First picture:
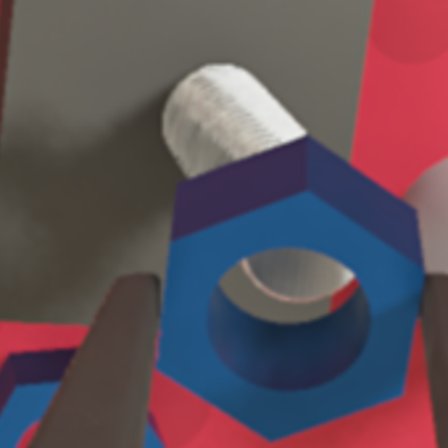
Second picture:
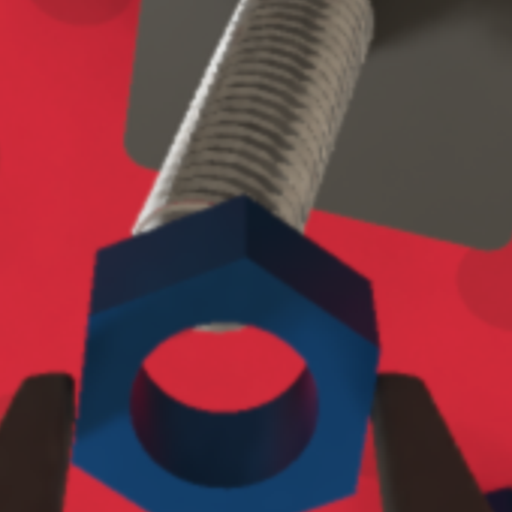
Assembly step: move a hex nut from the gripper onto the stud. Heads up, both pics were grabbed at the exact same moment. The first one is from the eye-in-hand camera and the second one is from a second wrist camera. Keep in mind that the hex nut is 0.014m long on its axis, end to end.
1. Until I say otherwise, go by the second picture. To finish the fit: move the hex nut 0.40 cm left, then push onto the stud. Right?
Not yet. Swing the hex nut's back end 9° left and 13° away from the camera, pivoting on its leading end. Then make that move, and push it straight on.
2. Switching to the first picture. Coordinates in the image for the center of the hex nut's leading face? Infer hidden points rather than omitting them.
(288, 255)
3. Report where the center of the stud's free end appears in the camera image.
(306, 238)
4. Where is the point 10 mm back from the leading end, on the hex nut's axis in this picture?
(288, 302)
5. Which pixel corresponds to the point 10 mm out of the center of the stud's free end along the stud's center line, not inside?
(328, 267)
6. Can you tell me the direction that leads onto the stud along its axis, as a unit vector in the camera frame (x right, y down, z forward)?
[-0.23, -0.23, 0.95]
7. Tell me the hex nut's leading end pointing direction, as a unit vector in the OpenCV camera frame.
[0.00, -0.39, 0.92]
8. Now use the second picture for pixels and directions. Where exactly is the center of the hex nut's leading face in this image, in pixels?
(224, 334)
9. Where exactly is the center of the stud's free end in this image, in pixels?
(203, 271)
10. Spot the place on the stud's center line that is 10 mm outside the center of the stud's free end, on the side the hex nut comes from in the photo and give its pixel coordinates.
(178, 332)
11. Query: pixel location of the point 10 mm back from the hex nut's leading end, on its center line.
(224, 387)
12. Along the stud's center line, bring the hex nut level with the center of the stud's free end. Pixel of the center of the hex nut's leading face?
(242, 284)
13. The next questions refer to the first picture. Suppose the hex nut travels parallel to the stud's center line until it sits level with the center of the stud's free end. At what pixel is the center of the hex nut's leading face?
(272, 232)
